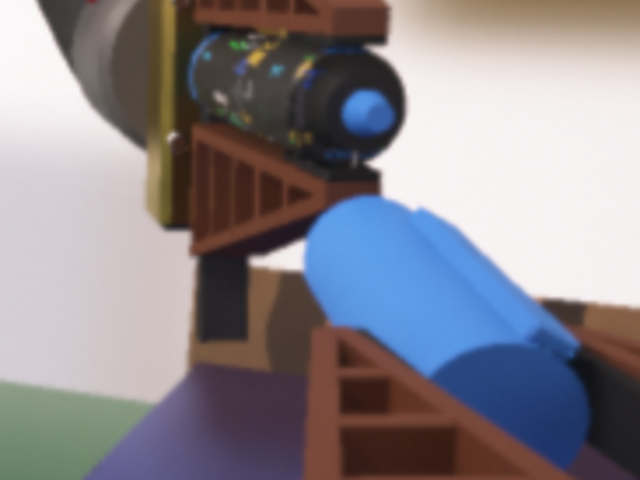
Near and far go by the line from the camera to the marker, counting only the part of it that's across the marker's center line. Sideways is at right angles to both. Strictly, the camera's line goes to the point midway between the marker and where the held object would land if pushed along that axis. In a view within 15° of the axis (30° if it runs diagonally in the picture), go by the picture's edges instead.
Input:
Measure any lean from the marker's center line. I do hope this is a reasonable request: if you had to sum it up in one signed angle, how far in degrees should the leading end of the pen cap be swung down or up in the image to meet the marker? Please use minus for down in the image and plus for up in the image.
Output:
-9°
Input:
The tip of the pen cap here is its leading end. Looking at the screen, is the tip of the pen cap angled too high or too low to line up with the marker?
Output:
Too high
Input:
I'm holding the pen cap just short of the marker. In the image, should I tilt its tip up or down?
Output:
Down
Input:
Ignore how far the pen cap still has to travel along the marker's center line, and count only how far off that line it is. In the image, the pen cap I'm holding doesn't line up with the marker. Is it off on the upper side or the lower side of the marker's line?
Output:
lower
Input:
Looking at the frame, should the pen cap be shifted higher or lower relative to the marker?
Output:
Higher
